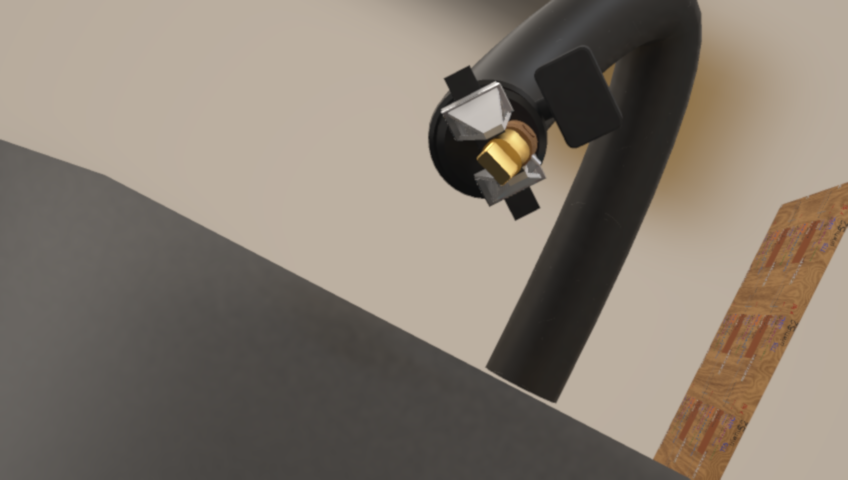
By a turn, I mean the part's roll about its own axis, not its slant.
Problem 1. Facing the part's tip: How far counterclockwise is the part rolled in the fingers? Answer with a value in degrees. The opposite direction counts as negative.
+17
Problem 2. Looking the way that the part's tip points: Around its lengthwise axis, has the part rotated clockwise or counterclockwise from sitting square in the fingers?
Clockwise
